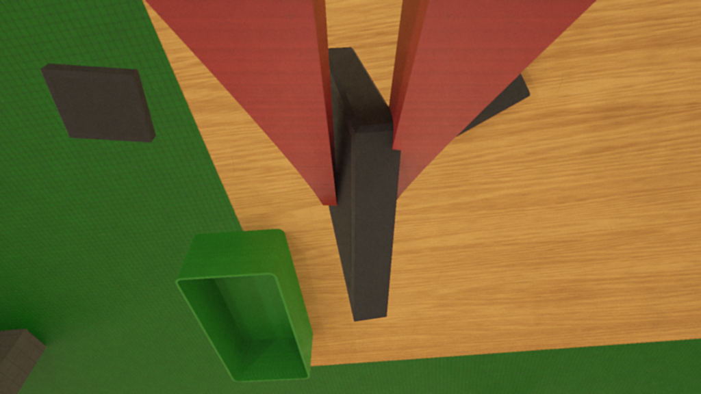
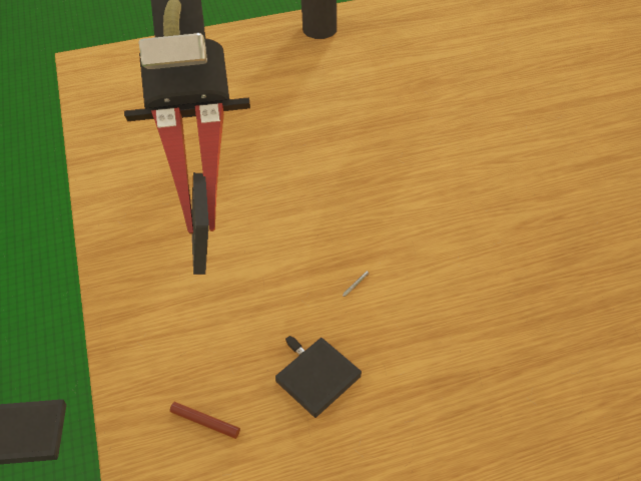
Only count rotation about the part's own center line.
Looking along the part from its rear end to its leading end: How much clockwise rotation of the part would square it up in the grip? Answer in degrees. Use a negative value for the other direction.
10
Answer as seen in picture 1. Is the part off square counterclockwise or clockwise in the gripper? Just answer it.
Counterclockwise
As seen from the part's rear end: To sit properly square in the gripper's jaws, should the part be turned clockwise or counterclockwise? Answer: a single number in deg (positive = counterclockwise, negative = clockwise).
-10
